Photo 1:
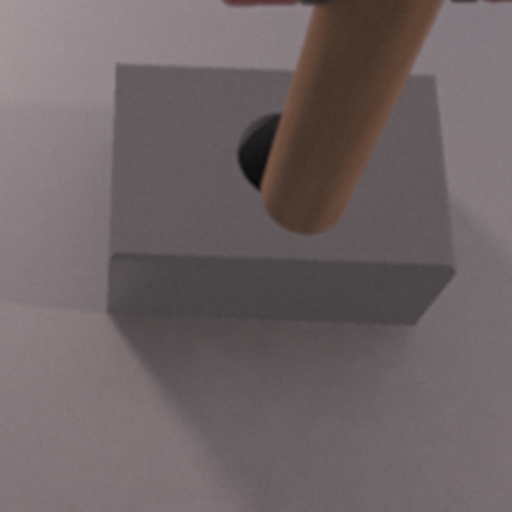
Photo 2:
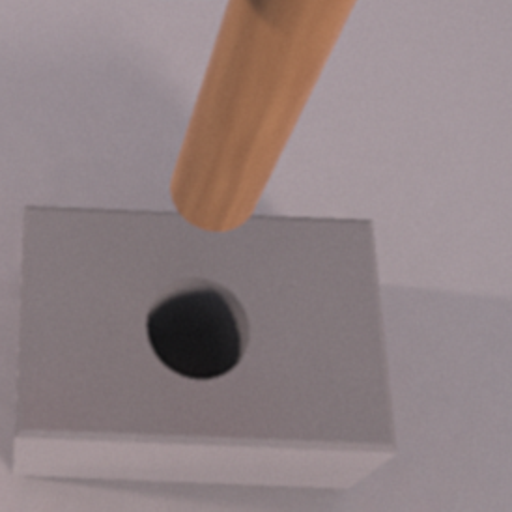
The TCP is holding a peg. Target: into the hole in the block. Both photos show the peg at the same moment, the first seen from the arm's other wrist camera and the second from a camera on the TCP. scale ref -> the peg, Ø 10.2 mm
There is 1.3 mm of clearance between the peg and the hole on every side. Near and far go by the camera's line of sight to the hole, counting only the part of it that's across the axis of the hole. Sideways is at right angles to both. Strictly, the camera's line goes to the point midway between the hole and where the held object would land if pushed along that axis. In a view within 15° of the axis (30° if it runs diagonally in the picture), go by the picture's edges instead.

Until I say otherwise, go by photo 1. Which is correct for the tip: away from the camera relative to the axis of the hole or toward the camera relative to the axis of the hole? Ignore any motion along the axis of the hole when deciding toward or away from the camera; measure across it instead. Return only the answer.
toward

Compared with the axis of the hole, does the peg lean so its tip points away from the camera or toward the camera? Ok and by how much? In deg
away, 1°
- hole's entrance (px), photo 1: [284, 155]
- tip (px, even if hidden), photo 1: [302, 197]
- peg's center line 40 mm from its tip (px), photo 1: [362, 40]
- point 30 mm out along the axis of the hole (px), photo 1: [319, 49]
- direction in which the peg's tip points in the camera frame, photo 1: [0.00, 0.49, 0.87]
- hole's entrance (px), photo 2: [197, 327]
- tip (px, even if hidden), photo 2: [212, 194]
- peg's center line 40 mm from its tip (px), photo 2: [281, 22]
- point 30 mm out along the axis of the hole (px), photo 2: [237, 243]
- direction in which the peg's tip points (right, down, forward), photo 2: [-0.03, 0.51, 0.86]
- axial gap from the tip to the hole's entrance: 14.2 mm
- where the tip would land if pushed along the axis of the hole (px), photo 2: [195, 236]
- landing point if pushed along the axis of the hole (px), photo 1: [286, 238]
